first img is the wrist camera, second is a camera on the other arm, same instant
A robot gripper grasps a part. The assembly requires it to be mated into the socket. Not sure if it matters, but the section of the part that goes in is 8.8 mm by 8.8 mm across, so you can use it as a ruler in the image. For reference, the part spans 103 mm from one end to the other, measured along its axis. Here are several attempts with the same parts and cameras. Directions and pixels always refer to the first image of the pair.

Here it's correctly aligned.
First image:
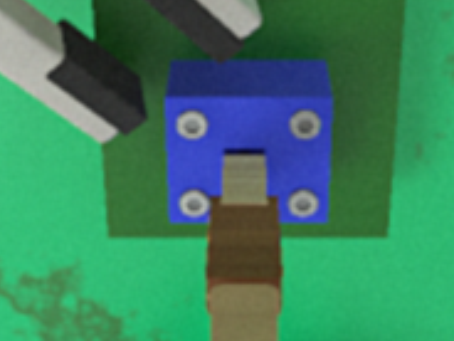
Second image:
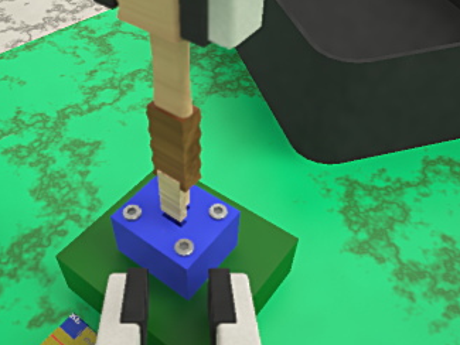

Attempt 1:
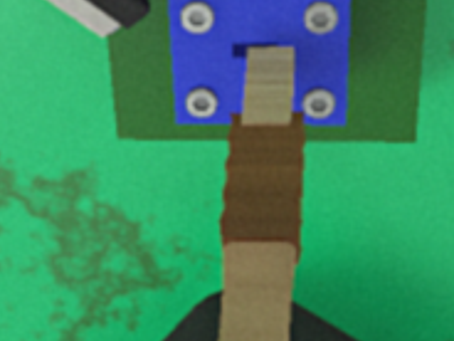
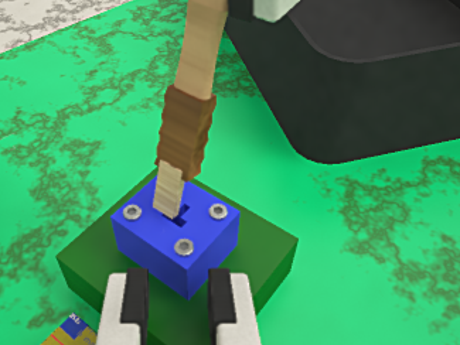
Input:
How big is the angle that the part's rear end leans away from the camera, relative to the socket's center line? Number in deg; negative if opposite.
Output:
16.1
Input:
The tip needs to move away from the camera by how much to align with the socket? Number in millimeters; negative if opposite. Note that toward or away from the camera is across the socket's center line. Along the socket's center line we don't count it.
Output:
1.1

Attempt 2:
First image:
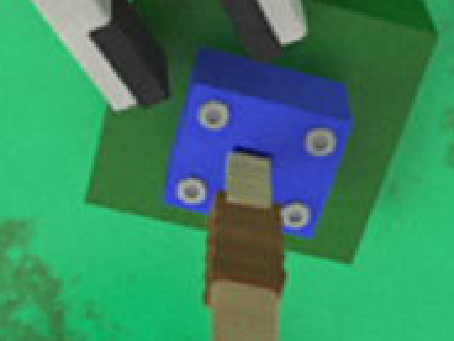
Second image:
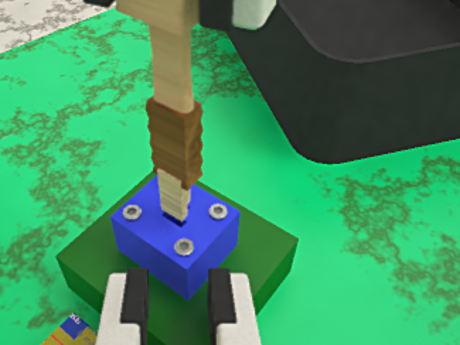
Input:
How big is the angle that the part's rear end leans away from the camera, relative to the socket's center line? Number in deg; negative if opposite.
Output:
0.0
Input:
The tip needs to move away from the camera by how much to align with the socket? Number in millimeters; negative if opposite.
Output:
1.9

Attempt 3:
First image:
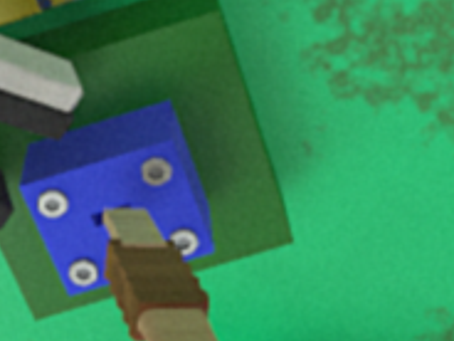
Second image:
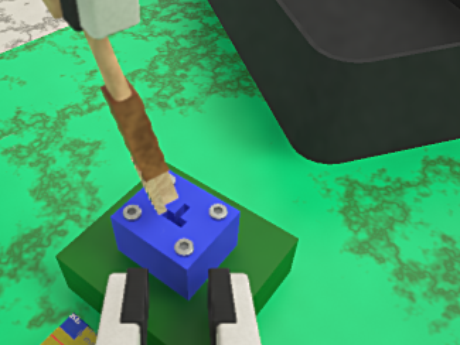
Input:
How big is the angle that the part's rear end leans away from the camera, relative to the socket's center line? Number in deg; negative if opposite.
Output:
-9.2
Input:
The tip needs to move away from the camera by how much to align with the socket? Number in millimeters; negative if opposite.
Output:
4.2

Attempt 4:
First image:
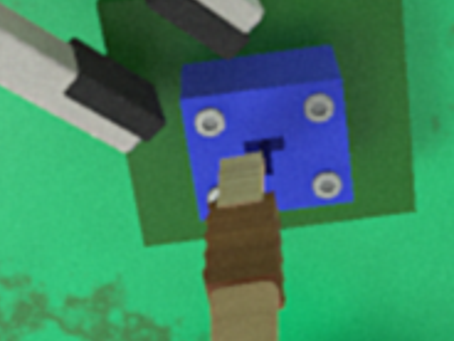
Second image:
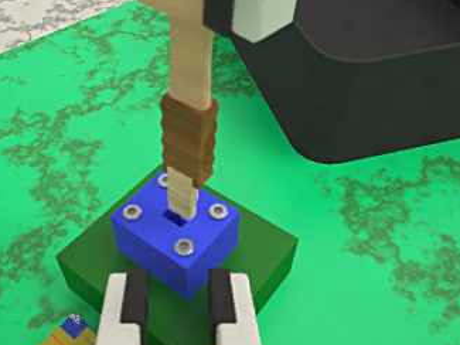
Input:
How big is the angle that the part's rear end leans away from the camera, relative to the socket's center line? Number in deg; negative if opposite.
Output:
1.2
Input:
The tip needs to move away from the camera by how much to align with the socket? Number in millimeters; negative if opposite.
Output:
1.2
